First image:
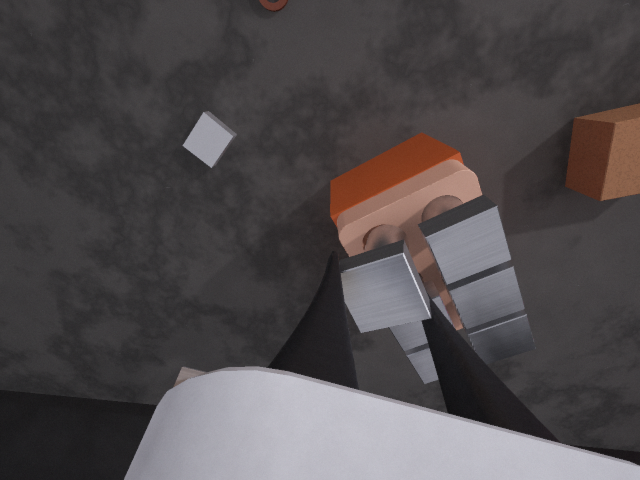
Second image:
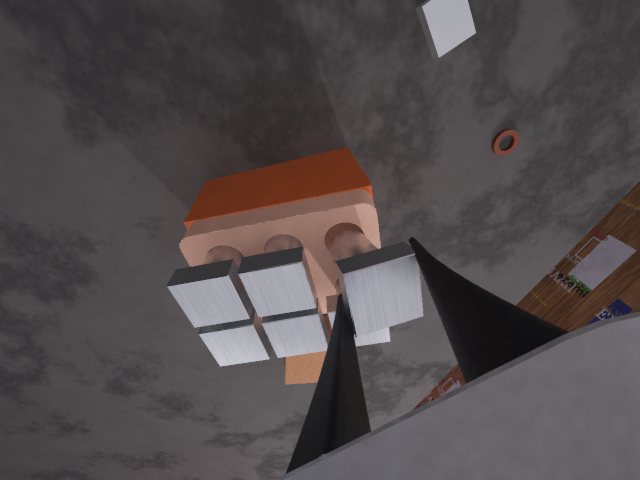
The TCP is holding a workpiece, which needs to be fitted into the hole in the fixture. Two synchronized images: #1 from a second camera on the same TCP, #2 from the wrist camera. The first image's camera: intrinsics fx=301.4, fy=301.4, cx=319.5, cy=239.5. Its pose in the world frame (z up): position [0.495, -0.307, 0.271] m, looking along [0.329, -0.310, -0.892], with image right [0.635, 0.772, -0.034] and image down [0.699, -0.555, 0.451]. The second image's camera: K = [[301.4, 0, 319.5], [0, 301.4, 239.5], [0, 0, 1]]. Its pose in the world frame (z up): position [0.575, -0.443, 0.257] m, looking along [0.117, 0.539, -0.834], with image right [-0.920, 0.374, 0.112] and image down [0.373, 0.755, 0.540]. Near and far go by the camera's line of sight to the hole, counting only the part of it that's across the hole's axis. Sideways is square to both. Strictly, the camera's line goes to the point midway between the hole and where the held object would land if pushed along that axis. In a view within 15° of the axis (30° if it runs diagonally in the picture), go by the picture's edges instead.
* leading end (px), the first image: [387, 243]
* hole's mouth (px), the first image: [382, 242]
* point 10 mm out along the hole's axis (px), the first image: [385, 251]
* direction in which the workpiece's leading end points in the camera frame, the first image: [0.26, -0.41, 0.87]
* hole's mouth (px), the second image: [344, 239]
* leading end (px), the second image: [349, 249]
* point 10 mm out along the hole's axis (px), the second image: [346, 249]
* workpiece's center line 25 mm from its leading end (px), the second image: [363, 267]
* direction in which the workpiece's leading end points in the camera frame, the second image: [-0.20, -0.35, 0.92]
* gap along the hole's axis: 7 mm
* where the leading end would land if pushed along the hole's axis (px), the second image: [348, 243]
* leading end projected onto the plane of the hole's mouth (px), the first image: [385, 237]
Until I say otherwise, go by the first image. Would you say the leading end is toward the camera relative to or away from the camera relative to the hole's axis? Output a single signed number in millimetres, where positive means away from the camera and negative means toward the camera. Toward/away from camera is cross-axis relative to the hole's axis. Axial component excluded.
-2
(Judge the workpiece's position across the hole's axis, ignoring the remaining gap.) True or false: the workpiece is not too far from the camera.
True
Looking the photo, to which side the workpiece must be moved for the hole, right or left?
Left
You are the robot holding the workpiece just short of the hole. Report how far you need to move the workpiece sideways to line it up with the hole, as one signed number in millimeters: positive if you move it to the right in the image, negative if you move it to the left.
-3 mm
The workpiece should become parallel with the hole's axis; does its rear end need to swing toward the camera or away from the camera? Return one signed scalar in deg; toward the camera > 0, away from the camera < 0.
-12
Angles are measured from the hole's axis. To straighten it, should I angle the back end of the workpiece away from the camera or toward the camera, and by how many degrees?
Away from the camera, 12 degrees
